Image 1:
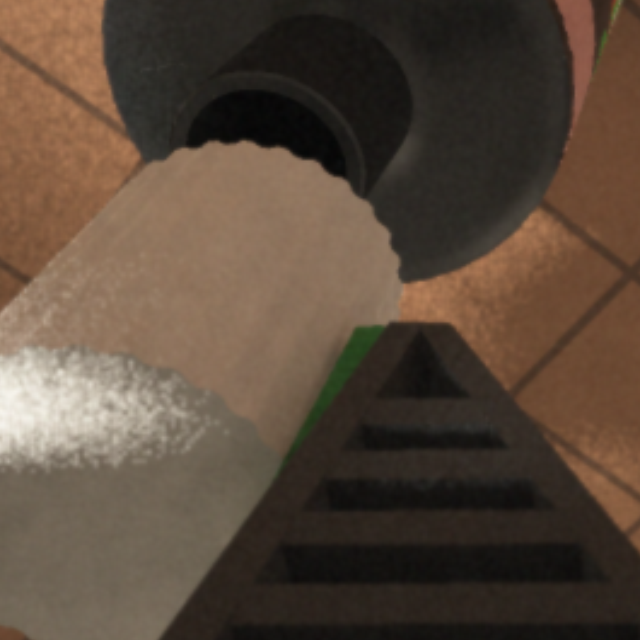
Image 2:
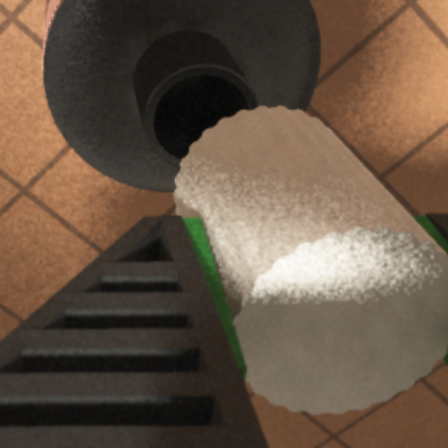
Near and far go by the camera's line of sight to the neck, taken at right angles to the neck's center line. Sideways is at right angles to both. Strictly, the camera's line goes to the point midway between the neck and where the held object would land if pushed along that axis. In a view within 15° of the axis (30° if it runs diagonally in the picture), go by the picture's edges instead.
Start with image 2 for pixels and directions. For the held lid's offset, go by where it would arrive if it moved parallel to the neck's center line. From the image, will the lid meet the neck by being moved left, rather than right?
Yes
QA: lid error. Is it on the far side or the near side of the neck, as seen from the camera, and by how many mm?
Far side, 3.8 mm
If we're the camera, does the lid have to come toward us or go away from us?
toward us
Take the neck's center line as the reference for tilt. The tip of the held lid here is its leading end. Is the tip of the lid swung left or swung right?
It's swung left.
